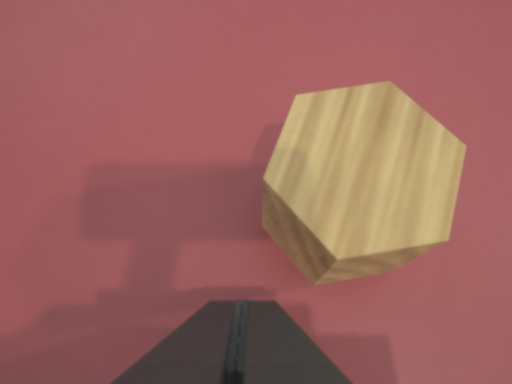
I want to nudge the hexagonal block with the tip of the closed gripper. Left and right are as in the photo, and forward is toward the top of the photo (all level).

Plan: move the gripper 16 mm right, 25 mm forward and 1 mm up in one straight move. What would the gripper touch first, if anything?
The hexagonal block
